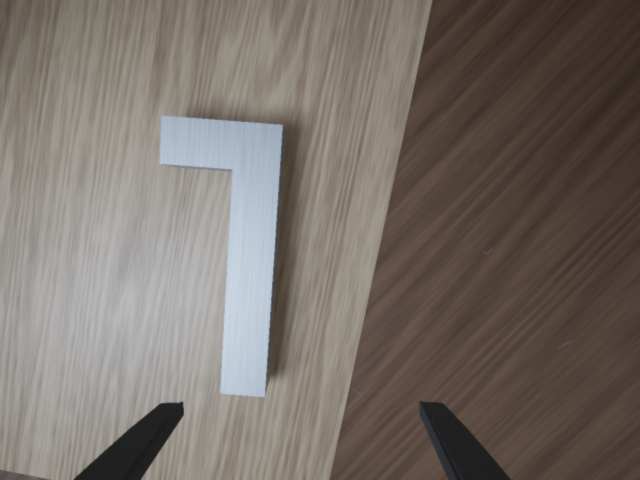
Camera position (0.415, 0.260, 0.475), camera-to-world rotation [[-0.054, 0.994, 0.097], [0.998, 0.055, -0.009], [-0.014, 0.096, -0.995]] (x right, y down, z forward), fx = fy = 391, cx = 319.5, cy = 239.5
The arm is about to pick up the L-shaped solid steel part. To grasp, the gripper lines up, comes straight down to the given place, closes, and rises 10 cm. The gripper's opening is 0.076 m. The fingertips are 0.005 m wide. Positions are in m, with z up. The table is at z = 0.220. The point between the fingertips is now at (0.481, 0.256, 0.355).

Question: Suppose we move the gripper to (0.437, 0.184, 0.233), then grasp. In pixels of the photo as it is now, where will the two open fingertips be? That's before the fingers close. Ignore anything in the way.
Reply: (141, 232) and (262, 231)

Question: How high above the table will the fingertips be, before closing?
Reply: 0.013 m

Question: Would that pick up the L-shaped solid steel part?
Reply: No

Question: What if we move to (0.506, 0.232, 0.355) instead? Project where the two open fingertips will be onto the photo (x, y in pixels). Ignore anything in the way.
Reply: (110, 476) and (340, 477)

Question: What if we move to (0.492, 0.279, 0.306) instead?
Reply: (274, 378) and (443, 378)

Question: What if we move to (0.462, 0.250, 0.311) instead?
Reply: (207, 312) and (384, 311)

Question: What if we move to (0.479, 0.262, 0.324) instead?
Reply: (227, 364) and (417, 364)

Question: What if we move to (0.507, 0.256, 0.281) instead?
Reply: (234, 380) and (381, 380)

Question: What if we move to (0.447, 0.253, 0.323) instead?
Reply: (208, 284) and (400, 282)

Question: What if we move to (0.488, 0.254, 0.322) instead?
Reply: (208, 382) and (394, 382)
